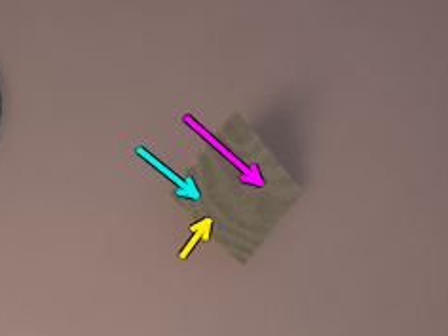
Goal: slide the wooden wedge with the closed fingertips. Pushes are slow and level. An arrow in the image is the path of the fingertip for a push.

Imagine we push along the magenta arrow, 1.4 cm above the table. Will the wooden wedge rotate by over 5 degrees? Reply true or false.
true
